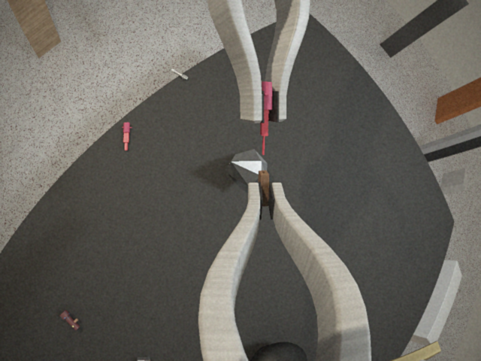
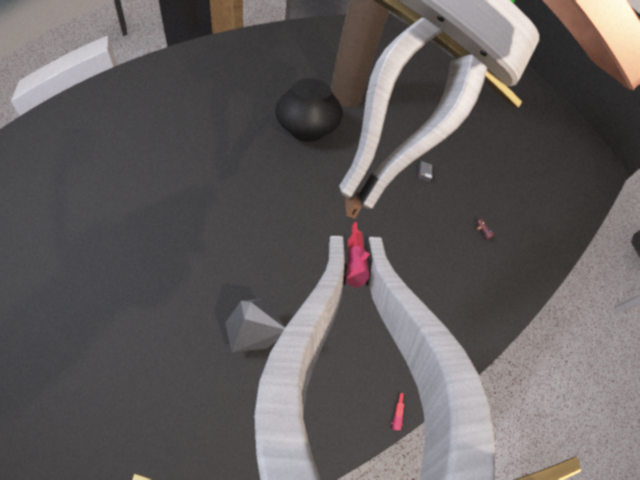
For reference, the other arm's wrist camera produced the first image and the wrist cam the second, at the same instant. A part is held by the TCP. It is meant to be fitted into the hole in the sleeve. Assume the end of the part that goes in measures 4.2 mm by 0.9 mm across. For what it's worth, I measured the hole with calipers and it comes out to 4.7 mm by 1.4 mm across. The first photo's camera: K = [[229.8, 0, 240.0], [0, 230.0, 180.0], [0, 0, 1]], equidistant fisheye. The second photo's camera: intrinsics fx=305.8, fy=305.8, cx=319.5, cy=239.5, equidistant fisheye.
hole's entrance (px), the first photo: (263, 172)
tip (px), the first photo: (263, 154)
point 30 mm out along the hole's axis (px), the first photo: (263, 128)
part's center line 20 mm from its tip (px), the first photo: (264, 124)
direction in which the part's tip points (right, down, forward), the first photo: [-0.01, 0.94, 0.33]
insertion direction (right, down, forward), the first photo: [0.02, 0.94, 0.35]
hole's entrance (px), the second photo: (354, 212)
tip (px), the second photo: (354, 224)
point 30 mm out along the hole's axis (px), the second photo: (358, 238)
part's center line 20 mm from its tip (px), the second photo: (355, 243)
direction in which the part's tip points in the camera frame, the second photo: [0.06, -0.55, 0.83]
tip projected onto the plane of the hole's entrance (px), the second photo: (352, 214)
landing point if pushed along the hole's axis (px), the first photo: (263, 171)

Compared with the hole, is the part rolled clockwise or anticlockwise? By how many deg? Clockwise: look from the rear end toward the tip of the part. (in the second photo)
Hard to tell from this view: somewhere between 35 deg clockwise and 4 deg anticlockwise. I'd look again from closer, or from another side.

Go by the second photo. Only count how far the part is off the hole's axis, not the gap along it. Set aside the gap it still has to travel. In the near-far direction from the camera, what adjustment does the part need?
Move it nearer the camera.

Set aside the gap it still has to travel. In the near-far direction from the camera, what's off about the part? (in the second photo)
It's too far from the camera.

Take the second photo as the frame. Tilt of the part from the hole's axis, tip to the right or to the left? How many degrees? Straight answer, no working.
2 deg right

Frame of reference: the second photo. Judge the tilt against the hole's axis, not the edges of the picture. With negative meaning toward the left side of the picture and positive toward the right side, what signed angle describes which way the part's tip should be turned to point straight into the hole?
-2°
